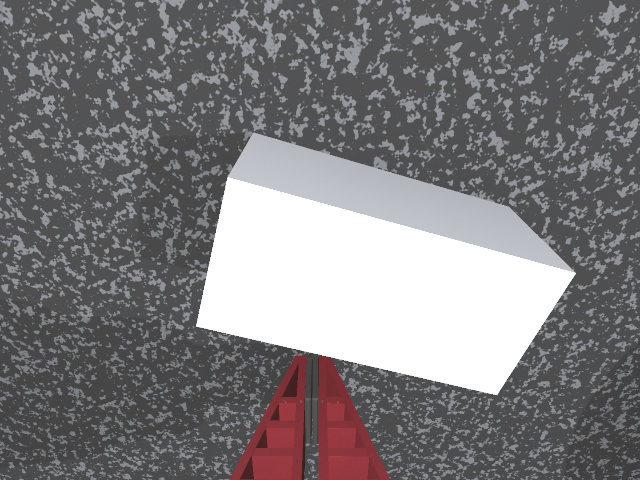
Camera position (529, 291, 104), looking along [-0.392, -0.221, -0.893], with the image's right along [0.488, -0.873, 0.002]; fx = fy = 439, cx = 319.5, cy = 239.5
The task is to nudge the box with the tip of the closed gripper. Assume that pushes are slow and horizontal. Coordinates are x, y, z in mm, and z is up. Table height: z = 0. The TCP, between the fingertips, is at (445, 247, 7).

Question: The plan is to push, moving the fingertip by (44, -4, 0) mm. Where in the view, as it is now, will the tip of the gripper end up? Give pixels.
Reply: (407, 272)

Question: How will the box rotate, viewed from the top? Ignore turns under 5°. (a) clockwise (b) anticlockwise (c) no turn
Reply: b
